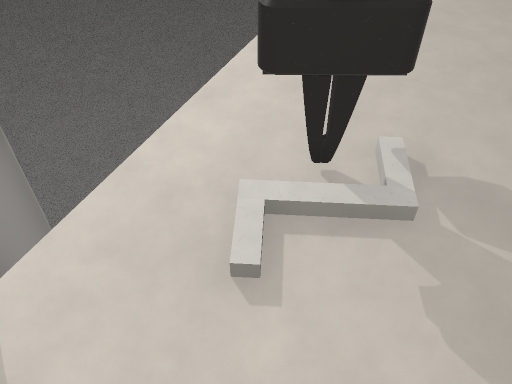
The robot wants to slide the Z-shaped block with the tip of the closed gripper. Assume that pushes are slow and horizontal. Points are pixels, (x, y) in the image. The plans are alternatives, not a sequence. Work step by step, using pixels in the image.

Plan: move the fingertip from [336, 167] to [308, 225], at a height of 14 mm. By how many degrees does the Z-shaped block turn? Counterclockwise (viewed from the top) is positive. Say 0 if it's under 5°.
Center of mass: [325, 199]
Looking along the push, its line passes 3 mm right of the center of mass.
That leaves almost no lever to turn it.
Answer: 0

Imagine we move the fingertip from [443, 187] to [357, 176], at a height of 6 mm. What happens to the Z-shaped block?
Center of mass: [325, 199]
Looking along the push, its line passes 39 mm right of the center of mass.
Pushing on the right turns it counterclockwise.
Answer: It slides, and turns counterclockwise by about 15° (seen from above).

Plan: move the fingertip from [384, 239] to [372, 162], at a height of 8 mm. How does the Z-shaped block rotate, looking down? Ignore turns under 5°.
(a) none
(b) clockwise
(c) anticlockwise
Center of mass: [325, 199]
Looking along the push, its line passes 47 mm right of the center of mass.
Pushing on the right turns it counterclockwise.
Answer: c

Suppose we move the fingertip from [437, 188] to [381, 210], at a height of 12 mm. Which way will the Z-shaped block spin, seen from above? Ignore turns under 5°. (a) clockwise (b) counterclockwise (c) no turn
Center of mass: [325, 199]
Looking along the push, its line passes 33 mm left of the center of mass.
Pushing on the left turns it clockwise.
Answer: a

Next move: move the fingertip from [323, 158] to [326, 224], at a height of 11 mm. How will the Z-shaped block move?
Center of mass: [325, 199]
The line of the push goes through the center of mass.
That leaves almost no lever to turn it.
Answer: It slides along with almost no turn.

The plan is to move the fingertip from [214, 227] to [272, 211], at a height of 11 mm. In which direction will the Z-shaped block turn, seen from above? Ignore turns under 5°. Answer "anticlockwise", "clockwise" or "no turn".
Center of mass: [325, 199]
Looking along the push, its line passes 1 mm left of the center of mass.
That leaves almost no lever to turn it.
Answer: no turn
